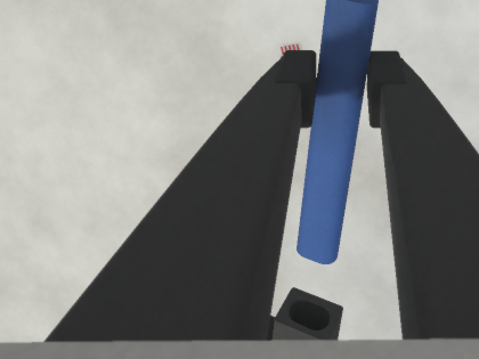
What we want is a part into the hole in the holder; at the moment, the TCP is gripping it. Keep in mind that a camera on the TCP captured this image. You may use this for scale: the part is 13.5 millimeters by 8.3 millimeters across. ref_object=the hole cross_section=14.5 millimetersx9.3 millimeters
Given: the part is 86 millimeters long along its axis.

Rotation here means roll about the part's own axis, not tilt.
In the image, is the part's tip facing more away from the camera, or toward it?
Away
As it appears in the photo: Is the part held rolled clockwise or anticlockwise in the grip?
Clockwise
